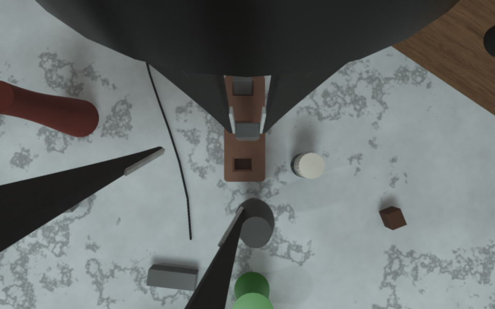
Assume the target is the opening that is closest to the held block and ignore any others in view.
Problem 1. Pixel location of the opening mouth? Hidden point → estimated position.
x=242, y=126

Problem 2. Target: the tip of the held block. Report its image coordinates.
x=247, y=135

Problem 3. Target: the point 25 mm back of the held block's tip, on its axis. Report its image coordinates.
x=247, y=133

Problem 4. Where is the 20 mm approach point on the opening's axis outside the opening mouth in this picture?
x=242, y=122

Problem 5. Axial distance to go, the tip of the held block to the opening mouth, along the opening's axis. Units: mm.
Unclear from nearly end-on: probably 7 to 30 mm. A look from the side would settle it.

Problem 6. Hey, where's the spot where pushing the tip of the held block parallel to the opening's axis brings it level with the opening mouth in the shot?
x=247, y=137

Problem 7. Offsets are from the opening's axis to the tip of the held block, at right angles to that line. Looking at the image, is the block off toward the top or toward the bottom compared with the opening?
It's off toward the bottom of the image.

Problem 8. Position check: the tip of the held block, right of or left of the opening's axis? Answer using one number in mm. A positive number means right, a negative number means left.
+4

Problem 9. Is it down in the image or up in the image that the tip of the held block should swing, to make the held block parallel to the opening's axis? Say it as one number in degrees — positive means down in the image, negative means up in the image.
+3

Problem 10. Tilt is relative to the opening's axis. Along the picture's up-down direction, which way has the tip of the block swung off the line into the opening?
Upward
